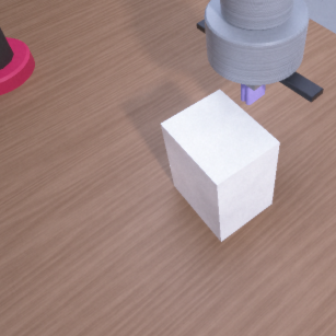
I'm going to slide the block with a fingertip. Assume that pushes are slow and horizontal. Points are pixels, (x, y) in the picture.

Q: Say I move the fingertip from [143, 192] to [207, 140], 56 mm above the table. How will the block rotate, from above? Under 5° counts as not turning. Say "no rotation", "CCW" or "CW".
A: CW
